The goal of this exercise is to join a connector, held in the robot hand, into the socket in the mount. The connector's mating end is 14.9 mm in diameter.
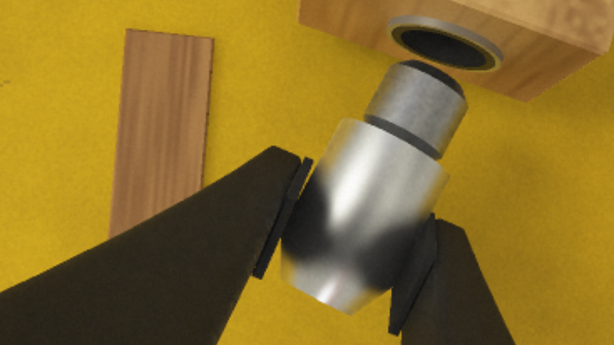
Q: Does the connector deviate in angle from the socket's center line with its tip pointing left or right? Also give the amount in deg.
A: 11.0° right
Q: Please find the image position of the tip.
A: x=434, y=76
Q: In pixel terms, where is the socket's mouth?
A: x=443, y=49
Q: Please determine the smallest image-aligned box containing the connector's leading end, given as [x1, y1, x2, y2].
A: [407, 59, 462, 92]
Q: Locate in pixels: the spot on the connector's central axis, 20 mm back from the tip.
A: x=378, y=180
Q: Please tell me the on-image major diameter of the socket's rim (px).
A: 90
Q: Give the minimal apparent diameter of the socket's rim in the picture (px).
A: 26
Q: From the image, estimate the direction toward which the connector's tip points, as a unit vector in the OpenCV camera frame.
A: [0.46, -0.88, 0.11]
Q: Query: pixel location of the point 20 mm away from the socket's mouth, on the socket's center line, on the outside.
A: x=409, y=160
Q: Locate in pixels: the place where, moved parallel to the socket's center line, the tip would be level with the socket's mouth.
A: x=443, y=47
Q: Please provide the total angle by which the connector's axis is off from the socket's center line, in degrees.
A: 11.0
